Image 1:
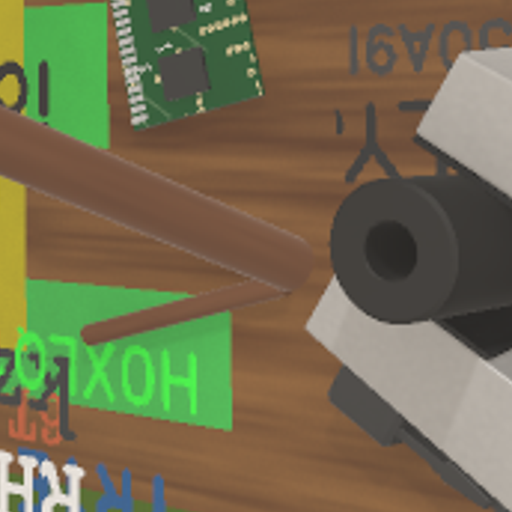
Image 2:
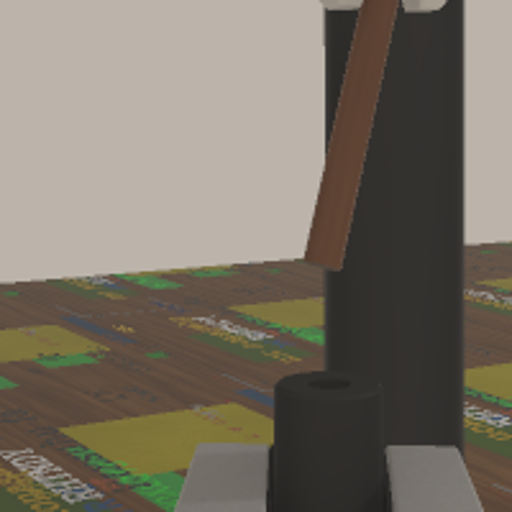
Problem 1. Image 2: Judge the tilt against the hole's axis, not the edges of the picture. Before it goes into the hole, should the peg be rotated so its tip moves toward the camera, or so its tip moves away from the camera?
It should be rotated so its tip moves away from the camera.
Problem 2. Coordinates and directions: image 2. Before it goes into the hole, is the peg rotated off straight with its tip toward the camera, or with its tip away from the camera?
It's rotated with its tip toward the camera.
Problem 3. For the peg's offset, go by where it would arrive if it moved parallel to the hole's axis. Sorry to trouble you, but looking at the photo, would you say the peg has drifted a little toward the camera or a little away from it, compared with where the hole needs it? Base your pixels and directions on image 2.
away
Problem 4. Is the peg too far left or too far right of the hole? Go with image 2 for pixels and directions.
left
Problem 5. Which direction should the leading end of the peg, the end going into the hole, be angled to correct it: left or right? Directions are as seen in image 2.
right
